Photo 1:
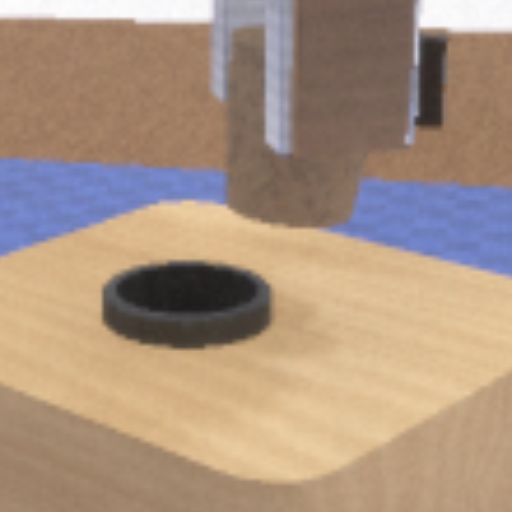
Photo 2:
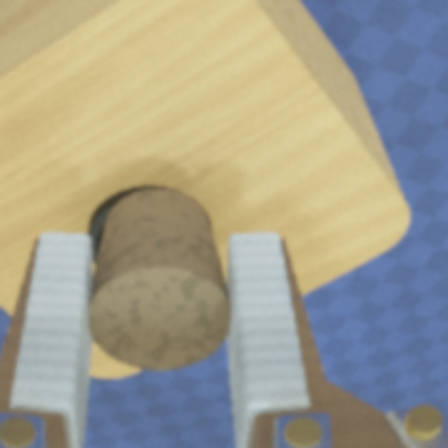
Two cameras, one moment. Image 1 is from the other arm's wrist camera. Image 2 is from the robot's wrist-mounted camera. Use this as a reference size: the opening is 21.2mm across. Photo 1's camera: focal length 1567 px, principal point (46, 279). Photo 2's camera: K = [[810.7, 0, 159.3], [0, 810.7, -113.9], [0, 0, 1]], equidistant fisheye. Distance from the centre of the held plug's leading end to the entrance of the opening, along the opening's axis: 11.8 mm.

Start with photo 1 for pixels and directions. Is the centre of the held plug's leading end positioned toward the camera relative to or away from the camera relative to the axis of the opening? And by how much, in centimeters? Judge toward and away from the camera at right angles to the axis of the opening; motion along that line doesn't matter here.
away, 0.24 cm

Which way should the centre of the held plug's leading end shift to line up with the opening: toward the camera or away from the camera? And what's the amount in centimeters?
toward, 0.24 cm

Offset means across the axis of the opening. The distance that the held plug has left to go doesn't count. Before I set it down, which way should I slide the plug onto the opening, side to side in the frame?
Left

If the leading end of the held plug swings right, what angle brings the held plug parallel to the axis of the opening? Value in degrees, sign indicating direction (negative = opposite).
+5.5
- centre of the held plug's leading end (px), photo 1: (288, 208)
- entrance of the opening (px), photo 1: (186, 288)
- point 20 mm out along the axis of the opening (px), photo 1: (186, 158)
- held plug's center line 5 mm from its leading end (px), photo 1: (292, 175)
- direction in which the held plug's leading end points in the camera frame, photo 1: [-0.07, 0.94, 0.35]
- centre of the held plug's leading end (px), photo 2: (157, 230)
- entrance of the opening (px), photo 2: (149, 247)
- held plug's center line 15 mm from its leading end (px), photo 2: (158, 283)
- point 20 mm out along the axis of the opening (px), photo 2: (148, 319)
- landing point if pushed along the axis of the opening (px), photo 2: (157, 190)
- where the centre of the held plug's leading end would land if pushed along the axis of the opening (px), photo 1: (286, 283)
